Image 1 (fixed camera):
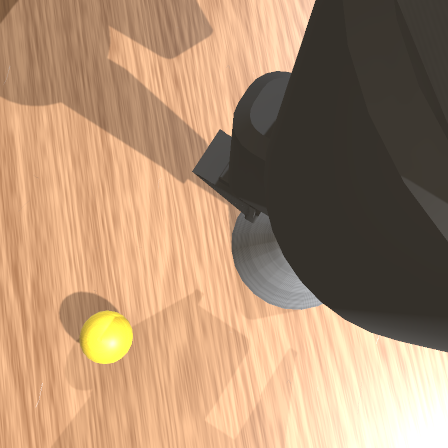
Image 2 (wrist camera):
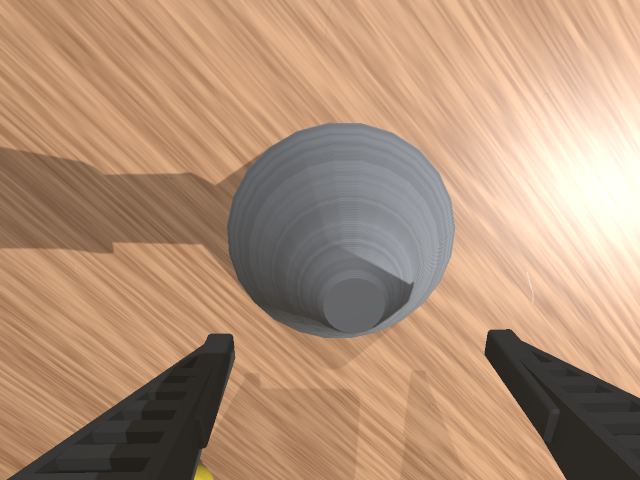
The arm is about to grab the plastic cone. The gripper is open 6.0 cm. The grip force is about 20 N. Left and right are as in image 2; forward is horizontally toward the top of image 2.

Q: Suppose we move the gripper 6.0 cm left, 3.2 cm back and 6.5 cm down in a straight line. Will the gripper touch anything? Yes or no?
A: Yes
